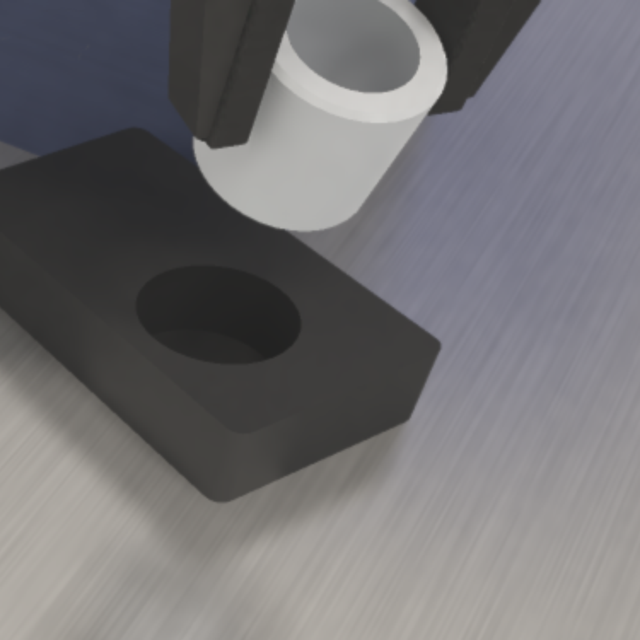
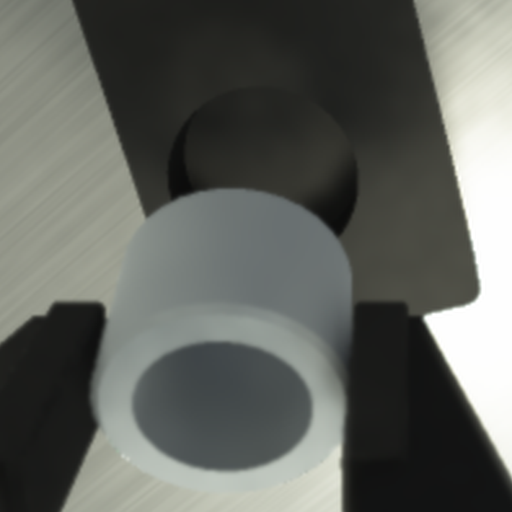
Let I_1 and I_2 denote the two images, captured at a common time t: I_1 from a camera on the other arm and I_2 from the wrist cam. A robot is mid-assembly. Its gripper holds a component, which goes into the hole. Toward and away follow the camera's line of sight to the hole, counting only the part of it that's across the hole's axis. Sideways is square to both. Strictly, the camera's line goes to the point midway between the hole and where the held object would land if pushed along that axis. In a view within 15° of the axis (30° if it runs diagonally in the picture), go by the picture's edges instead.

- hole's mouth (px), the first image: (217, 312)
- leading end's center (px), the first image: (281, 157)
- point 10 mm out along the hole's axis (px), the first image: (229, 269)
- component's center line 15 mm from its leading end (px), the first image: (322, 89)
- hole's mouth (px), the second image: (263, 181)
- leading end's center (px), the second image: (237, 284)
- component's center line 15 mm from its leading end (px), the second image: (229, 355)
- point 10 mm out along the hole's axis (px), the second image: (255, 197)
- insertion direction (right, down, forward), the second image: [-0.02, -0.31, 0.95]
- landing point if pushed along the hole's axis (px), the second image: (267, 211)
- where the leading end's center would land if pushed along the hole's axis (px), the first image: (232, 328)
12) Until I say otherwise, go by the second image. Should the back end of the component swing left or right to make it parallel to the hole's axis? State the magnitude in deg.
10° left
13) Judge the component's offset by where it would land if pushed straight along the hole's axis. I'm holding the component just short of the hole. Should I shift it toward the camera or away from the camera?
I should shift it toward the camera.
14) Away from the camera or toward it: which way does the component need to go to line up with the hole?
toward
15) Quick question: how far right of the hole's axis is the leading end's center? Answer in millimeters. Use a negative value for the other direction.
3
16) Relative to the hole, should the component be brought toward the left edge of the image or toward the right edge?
It should be brought toward the left edge.
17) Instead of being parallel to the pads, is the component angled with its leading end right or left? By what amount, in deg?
3° left
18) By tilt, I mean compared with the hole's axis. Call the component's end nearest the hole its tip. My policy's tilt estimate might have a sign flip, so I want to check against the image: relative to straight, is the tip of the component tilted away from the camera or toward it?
The tip is tilted toward the camera.
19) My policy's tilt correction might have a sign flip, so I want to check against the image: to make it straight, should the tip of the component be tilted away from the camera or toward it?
The tip should be tilted away from the camera.
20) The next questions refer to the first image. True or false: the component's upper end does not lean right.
false
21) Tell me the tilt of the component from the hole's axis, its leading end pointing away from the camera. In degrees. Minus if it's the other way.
13
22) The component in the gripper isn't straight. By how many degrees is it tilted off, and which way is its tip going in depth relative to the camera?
13°, tip away from the camera
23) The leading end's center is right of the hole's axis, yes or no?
yes
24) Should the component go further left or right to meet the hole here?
left
